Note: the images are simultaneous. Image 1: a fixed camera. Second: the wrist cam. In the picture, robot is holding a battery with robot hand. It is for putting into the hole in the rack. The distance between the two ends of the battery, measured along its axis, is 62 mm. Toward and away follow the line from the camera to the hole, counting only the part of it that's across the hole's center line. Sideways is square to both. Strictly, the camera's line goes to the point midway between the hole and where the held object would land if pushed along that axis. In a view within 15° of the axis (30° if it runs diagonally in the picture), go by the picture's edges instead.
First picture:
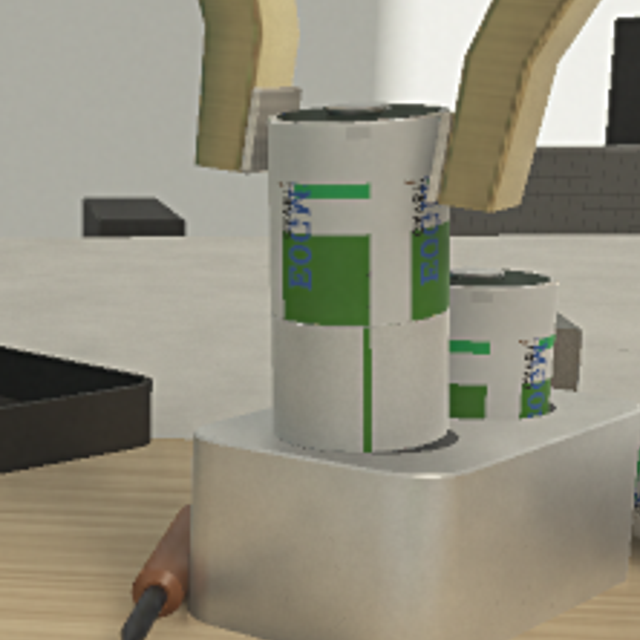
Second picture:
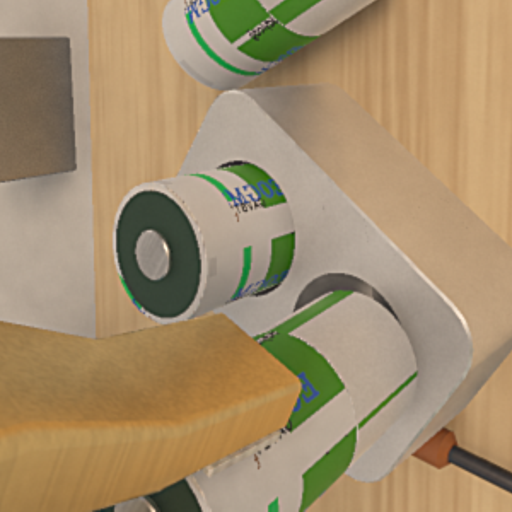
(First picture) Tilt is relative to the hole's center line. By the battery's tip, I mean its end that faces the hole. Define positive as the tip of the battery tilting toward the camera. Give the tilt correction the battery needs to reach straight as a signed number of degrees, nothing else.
3.6
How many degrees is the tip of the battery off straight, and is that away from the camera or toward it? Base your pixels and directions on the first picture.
3.6°, away from the camera
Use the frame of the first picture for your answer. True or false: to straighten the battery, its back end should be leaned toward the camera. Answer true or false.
false
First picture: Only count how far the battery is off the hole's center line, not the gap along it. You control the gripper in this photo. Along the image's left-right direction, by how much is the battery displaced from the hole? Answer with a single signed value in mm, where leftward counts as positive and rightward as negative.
+1.0 mm
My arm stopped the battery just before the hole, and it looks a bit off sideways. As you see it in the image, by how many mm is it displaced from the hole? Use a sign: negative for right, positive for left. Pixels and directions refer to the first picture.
+1.0 mm
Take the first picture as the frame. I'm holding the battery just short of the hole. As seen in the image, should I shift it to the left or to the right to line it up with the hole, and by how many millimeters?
To the right, 1.0 mm
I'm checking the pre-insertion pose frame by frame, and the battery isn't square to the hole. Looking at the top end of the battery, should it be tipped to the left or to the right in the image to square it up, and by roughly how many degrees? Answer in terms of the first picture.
To the right, about 3.0°
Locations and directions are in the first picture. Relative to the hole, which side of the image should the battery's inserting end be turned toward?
Left
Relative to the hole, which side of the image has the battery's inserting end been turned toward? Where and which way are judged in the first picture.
Right
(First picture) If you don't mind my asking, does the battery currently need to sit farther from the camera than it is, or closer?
farther
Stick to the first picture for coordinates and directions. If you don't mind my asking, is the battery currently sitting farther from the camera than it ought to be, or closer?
closer
